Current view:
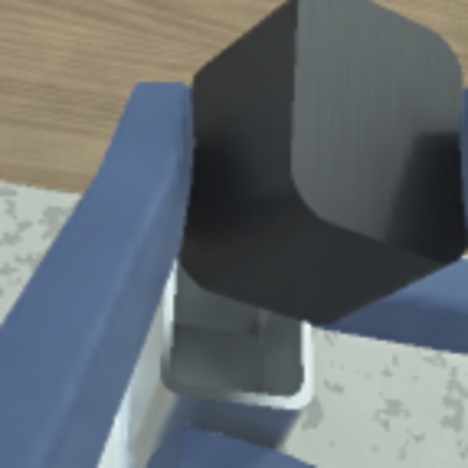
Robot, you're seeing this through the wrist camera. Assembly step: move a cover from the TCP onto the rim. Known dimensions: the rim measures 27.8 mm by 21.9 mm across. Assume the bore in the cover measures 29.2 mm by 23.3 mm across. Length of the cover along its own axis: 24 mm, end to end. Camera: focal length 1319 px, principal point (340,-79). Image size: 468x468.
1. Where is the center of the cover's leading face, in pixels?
(268,190)

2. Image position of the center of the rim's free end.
(238,313)

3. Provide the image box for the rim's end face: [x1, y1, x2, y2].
[158, 224, 313, 411]

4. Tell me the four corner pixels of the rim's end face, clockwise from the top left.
(169,224), (308,244), (313,411), (158,393)

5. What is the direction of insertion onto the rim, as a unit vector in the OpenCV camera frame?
[-0.29, 0.73, 0.61]

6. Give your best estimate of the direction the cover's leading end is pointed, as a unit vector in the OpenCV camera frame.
[-0.61, 0.49, 0.62]

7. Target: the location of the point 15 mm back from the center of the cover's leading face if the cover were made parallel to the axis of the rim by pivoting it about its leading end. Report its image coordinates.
(299,117)

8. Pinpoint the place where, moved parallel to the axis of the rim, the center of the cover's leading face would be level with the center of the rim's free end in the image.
(216,311)

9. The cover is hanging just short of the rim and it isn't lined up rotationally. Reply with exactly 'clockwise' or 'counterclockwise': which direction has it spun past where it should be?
counterclockwise

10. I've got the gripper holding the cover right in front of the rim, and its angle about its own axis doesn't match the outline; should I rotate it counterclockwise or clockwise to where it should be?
Rotate it 2° clockwise.

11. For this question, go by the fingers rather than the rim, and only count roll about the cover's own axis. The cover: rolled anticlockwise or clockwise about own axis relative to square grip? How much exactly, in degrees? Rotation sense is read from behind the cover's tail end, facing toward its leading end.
1 deg clockwise

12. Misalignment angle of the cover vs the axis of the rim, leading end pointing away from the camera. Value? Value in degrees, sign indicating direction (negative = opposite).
3

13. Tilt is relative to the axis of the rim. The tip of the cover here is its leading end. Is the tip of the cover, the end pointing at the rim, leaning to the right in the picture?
No

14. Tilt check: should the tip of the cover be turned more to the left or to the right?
right

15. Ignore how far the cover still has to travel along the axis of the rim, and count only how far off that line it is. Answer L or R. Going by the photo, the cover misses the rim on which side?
L

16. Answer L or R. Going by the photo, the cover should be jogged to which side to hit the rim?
R
